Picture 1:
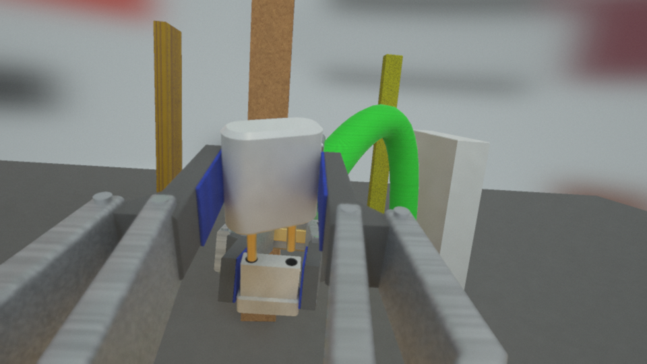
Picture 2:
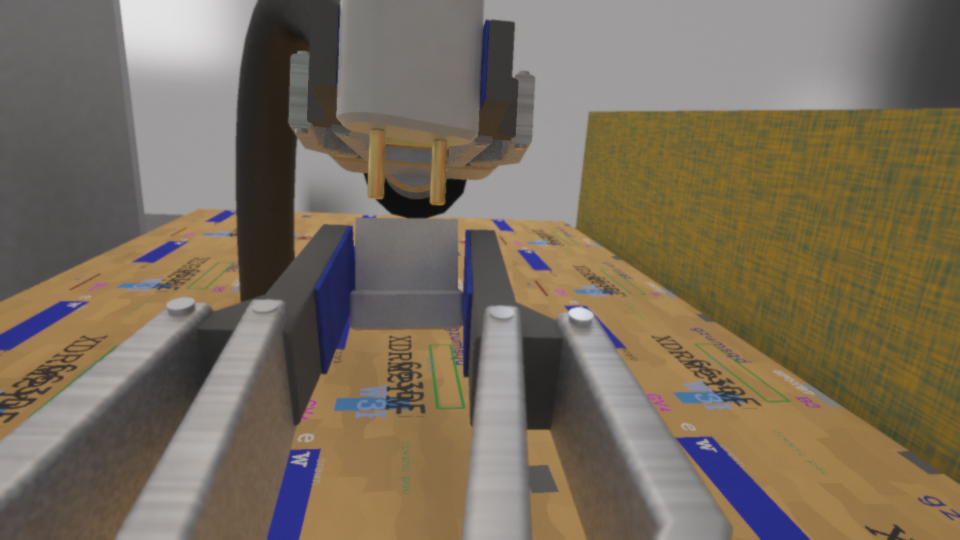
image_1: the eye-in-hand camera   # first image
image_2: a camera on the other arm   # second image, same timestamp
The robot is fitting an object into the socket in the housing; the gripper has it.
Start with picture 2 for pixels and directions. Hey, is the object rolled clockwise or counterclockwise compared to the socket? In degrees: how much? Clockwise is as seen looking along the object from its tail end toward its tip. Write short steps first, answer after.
Across its tip, its midline runs from x=368, y=197 to x=443, y=204
Matched to the socket, that would run from x=365, y=199 to x=448, y=203
So it's rolled about 25° counterclockwise
Final answer: 25° counterclockwise
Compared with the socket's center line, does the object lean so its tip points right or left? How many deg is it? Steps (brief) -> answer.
Tip at x=407, y=201
50 mm back along its center line: x=415, y=21
If it were straight, that would be at x=407, y=22
The difference has a component of 7.7 px right
At about 3.62 px/mm, that's 7.7 / 3.62 = 2.1 mm
Its tail end leans asin(2.1 / 50) = 2° that way, so its tip points left
Final answer: 2° left
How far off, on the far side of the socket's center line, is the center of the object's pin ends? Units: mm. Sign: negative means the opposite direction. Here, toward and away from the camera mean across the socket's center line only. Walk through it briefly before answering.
Picture 2: tip at x=407, y=201, socket at x=407, y=219
Picture 1: tip at x=271, y=254, socket at x=271, y=260
Let g be the gap along the axis, d the offset away from picture 2's camera, and s the offset to the right in picture 2
s ≈ 0.0 mm
In picture 2 it looks 5.0 mm out along the axis: 1.0 g - 0.07 d = 5.0
In picture 1 it looks 2.8 mm out along the axis: 0.77 g - 0.64 d + 0.02 s = 2.8
Solving: g = 5.1 mm, d = 1.8 mm
Final answer: 1.8
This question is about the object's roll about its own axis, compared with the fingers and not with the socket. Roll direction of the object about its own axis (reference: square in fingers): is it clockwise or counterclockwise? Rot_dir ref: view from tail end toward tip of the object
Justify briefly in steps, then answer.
Across its tip, its midline runs from x=368, y=197 to x=443, y=204
Square in the fingers, that would run from x=365, y=199 to x=448, y=203
So it's rolled about 25° counterclockwise
Final answer: Counterclockwise
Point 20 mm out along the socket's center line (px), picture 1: x=273, y=225
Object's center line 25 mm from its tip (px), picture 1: x=272, y=207
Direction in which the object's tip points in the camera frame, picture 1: [-0.07, 0.90, 0.43]
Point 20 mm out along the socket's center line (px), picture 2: x=407, y=147
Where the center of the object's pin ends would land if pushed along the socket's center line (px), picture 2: x=407, y=219
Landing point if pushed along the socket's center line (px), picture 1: x=271, y=263
